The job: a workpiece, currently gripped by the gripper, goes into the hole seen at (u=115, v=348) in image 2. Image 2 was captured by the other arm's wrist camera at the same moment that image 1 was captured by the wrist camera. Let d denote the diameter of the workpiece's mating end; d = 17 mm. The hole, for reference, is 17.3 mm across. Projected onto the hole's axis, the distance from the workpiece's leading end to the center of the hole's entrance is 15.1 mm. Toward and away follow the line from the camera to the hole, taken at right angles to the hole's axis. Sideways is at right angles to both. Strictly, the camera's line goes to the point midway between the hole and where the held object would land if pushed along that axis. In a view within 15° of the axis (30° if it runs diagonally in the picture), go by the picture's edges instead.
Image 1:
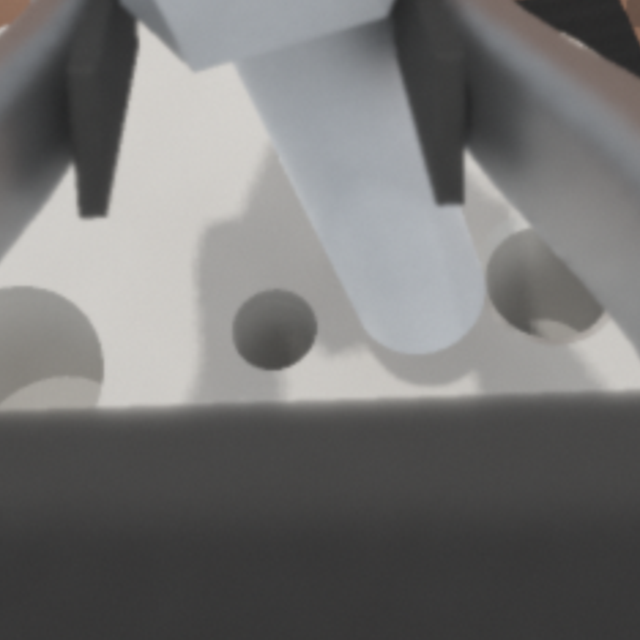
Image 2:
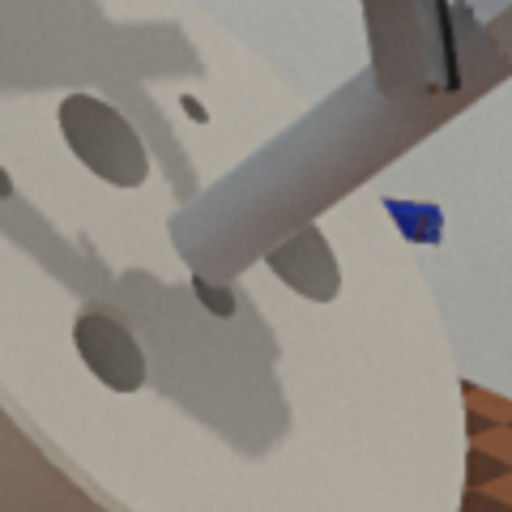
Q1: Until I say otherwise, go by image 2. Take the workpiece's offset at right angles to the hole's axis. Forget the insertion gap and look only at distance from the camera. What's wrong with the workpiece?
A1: Too far from the camera.
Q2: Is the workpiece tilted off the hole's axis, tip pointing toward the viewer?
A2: Yes
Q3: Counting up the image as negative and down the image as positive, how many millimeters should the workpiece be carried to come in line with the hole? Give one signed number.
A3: +4.4 mm
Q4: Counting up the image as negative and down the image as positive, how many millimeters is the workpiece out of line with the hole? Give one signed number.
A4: -4.4 mm
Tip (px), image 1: (419, 290)
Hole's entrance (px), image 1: (547, 275)
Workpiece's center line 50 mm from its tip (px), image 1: (323, 62)
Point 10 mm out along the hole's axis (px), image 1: (548, 238)
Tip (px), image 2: (198, 250)
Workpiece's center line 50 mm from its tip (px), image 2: (404, 95)
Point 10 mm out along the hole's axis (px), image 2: (150, 320)
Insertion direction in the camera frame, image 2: [-0.71, 0.48, 0.52]
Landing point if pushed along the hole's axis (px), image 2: (146, 292)
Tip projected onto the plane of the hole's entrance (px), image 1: (424, 344)
